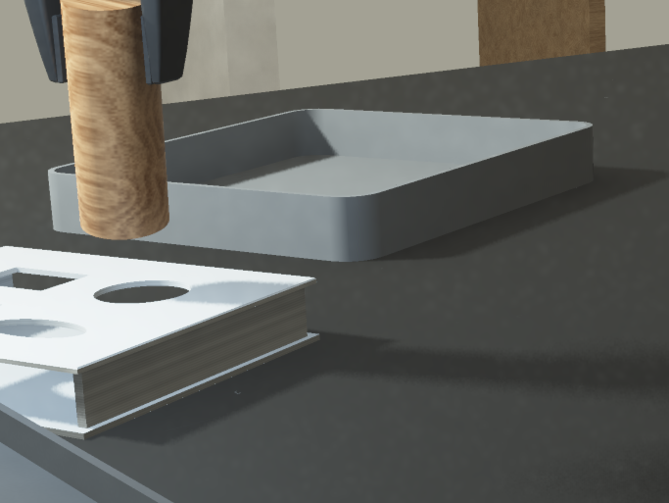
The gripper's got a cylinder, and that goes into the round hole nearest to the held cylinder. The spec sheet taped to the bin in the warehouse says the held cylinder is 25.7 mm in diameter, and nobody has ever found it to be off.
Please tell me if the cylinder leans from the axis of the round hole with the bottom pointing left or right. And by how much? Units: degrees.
1° left
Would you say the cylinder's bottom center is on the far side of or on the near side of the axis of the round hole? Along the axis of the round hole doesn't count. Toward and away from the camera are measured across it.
Far side
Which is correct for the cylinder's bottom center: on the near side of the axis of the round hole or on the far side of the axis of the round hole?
Far side
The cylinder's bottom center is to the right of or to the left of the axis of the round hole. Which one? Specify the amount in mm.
3.2 mm left
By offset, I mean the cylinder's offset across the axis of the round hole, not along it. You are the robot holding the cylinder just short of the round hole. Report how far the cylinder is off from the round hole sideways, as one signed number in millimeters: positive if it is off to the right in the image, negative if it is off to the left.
-3.2 mm
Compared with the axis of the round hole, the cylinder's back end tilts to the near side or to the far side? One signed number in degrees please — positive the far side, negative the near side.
-13
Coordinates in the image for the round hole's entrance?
(142, 291)
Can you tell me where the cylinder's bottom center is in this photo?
(125, 220)
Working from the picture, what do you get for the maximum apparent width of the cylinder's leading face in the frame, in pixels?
89
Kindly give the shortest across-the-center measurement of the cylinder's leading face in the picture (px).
36
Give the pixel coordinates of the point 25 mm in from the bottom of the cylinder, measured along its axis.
(118, 140)
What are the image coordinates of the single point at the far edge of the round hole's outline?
(141, 280)
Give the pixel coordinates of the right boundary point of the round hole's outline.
(191, 287)
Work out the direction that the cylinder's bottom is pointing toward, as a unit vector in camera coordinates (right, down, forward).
[0.01, 0.87, 0.49]
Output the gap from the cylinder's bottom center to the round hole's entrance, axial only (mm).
20.7
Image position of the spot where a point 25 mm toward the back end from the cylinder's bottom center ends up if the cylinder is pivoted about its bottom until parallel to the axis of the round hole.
(117, 134)
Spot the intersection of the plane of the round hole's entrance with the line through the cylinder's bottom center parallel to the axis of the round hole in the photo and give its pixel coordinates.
(131, 290)
